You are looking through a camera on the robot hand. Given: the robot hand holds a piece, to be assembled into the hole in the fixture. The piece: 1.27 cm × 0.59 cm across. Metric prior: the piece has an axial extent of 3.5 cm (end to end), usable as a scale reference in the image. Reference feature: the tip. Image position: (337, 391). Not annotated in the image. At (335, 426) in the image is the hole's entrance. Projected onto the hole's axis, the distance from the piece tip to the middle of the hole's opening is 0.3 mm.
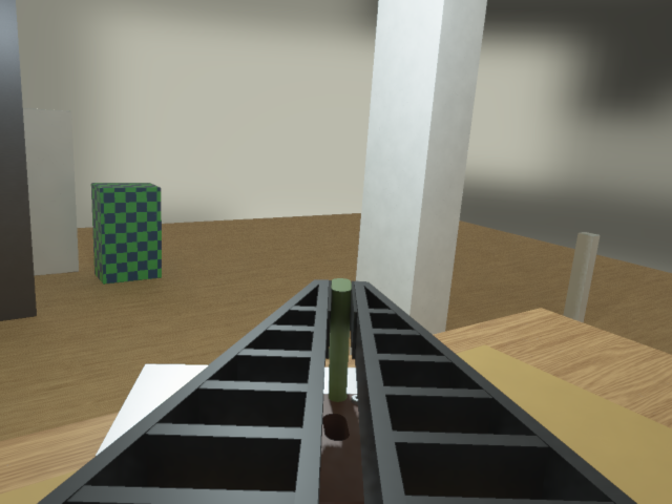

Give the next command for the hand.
Tilt the piece's rear end 2° to the right, pivoting on its tip. Twist it 6° anticlockwise, as seen from its rear end. Move the piece 19.5 mm nearer to the camera. Then push it straight in.

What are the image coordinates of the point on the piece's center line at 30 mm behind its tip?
(340, 301)

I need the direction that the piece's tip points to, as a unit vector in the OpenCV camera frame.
[-0.03, 0.97, 0.24]

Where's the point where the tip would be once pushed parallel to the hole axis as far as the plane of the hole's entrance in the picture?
(337, 392)
